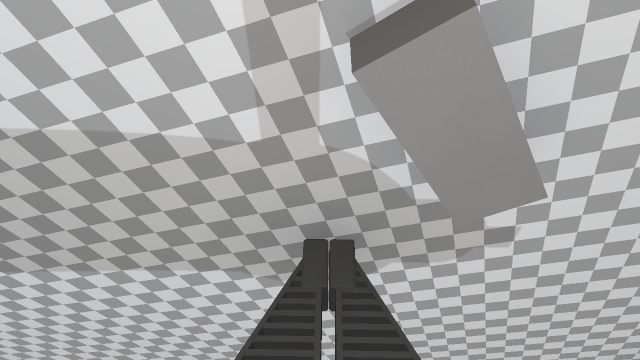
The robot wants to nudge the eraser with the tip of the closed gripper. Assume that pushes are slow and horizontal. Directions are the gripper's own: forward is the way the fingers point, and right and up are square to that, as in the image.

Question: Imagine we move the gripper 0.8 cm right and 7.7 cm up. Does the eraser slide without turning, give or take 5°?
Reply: No

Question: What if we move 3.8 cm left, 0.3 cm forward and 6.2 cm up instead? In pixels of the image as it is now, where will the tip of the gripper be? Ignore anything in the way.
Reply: (164, 101)
